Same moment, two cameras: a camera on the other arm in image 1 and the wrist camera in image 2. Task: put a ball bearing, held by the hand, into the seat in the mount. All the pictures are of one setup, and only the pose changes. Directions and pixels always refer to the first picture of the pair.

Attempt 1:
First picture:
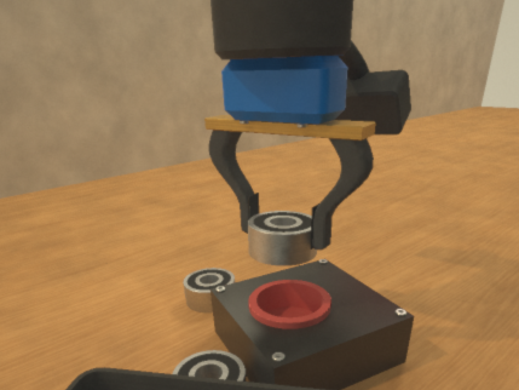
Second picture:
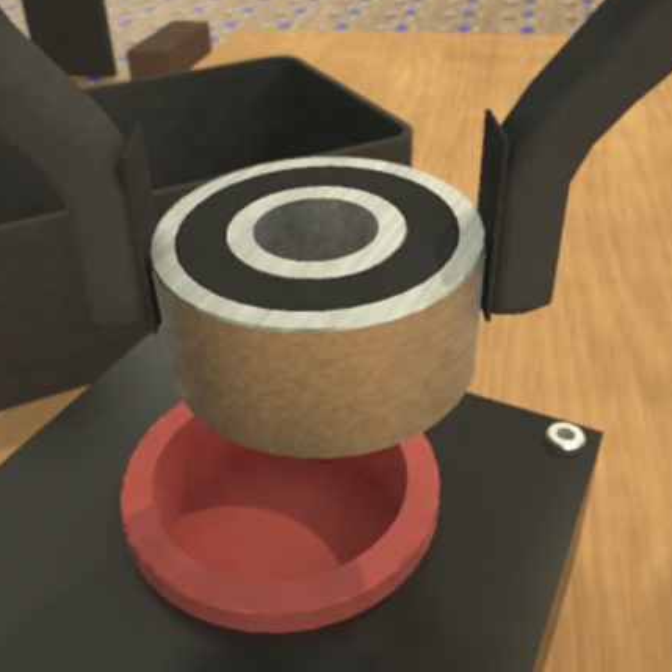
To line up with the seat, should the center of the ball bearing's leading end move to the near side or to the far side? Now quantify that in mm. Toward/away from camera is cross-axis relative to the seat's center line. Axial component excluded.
near side, 8.0 mm

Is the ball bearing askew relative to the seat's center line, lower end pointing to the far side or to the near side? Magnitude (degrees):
near side, 1.0°

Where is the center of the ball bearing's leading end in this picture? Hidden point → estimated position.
(282, 251)

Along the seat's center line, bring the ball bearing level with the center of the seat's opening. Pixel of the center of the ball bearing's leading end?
(283, 292)

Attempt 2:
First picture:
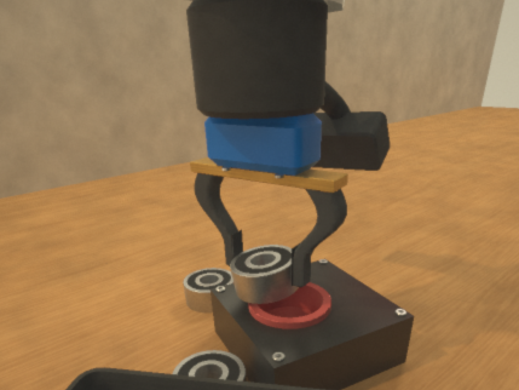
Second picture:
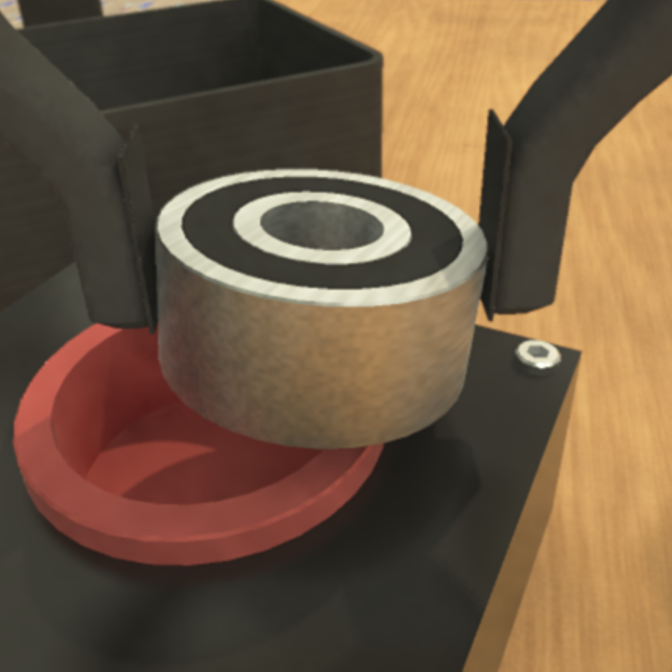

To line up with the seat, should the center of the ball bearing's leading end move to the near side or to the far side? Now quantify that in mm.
near side, 7.7 mm

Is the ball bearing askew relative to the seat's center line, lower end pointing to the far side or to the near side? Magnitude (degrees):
far side, 1.0°

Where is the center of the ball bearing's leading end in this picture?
(268, 285)

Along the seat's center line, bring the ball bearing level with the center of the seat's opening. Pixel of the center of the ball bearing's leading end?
(268, 293)

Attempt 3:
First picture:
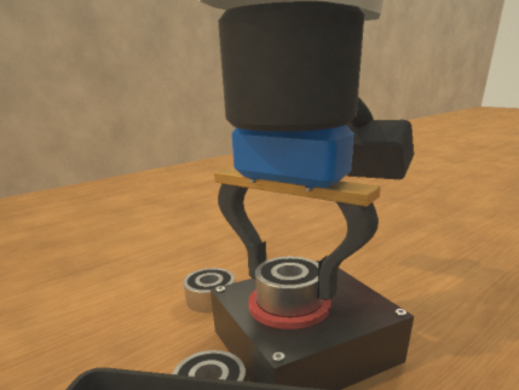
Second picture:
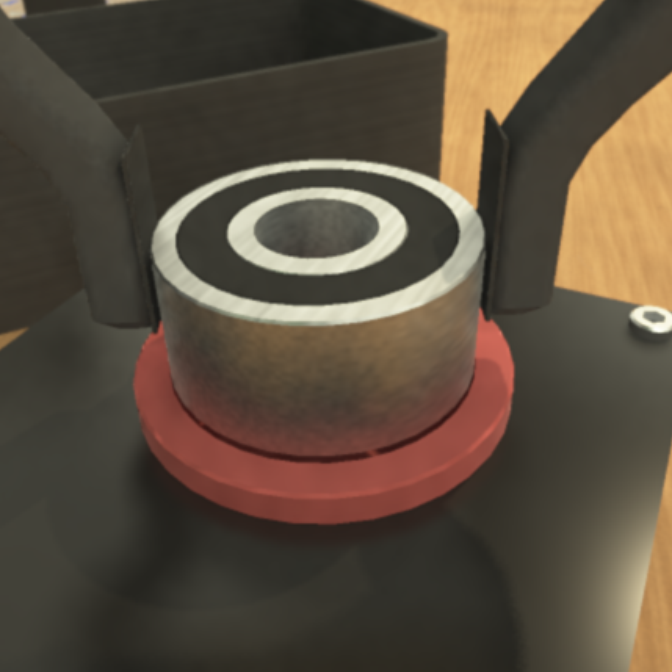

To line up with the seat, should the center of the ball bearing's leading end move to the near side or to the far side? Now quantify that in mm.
0.0 mm

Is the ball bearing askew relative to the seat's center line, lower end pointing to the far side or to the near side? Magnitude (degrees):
0.0°

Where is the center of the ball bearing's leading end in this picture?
(289, 297)

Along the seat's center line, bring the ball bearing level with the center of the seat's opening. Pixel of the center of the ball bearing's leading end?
(289, 299)
